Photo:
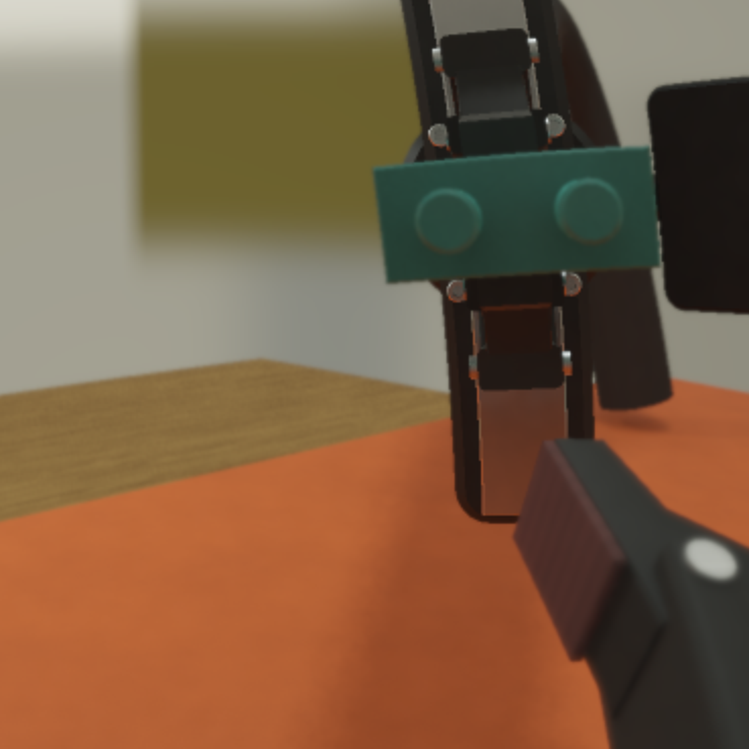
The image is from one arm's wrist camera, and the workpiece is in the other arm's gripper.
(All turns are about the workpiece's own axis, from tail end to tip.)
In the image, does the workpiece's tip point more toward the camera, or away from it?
Toward
